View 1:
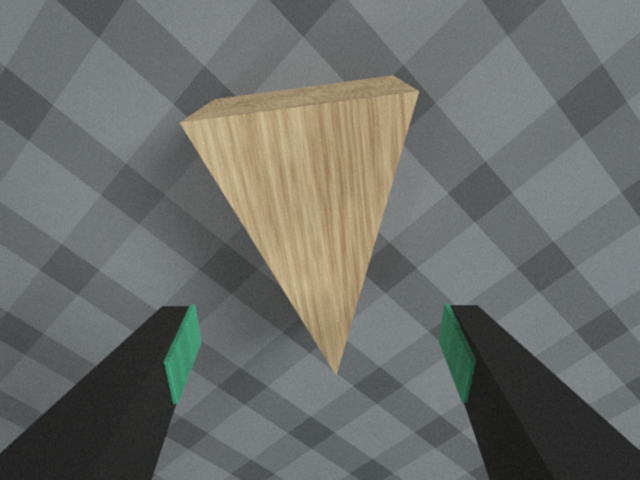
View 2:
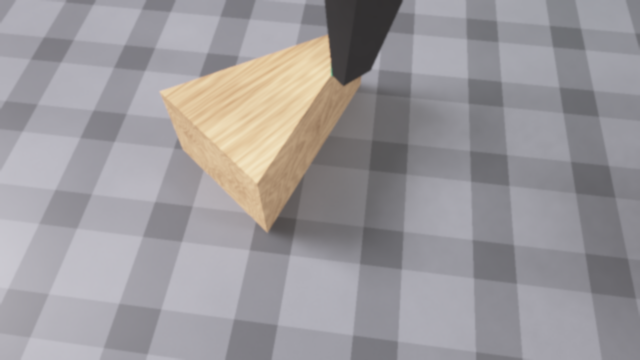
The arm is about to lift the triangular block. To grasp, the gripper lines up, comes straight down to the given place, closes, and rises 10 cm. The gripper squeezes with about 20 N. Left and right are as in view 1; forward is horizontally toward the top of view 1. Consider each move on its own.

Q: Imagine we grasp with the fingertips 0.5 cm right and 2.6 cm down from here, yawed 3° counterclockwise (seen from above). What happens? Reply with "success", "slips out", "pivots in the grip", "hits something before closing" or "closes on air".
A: closes on air

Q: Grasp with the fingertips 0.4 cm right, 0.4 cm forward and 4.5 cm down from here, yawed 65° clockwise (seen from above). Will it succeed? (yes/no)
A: no

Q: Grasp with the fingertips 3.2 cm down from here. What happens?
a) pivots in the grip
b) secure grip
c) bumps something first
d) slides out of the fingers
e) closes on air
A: b

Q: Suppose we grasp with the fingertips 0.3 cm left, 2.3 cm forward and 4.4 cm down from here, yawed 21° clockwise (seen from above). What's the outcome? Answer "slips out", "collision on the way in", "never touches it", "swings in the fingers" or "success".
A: collision on the way in

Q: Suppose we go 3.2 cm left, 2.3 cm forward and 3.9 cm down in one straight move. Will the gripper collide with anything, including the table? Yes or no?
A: Yes

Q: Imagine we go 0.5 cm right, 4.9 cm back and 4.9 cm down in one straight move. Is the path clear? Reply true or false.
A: true
